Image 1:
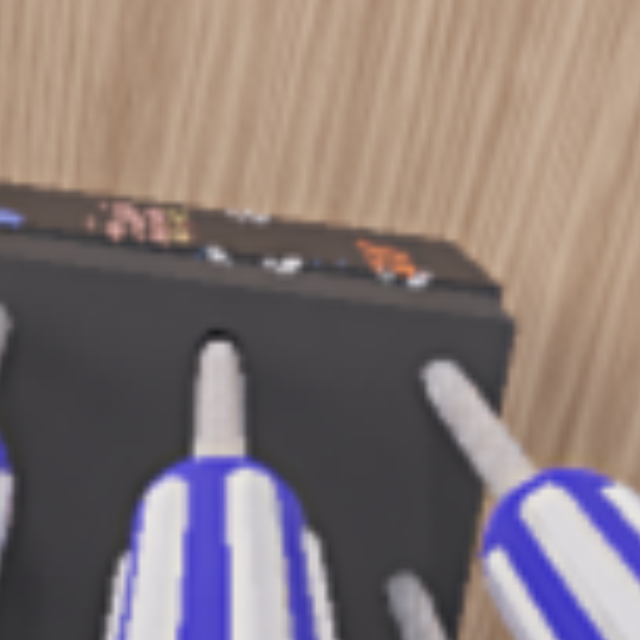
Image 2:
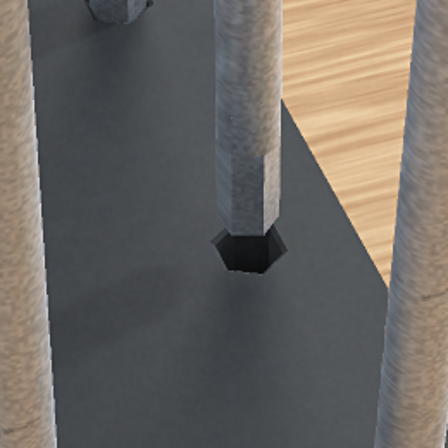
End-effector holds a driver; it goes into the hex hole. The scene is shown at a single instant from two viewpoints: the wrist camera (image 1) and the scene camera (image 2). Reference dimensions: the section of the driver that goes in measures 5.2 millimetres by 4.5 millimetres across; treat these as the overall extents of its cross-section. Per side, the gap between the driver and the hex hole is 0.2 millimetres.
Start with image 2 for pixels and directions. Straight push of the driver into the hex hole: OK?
No. Twist the driver 7° clockwise, as seen from its rear end. Then slide it straight in.
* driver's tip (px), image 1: (219, 358)
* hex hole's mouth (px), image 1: (219, 352)
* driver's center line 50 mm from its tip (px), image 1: (219, 448)
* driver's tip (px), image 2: (247, 217)
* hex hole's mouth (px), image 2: (248, 246)
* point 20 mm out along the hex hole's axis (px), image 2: (253, 84)
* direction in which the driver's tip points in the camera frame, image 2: [0.00, 0.60, 0.80]
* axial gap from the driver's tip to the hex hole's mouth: 3.7 mm
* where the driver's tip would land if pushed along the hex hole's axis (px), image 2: (246, 245)
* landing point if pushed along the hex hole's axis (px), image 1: (218, 353)
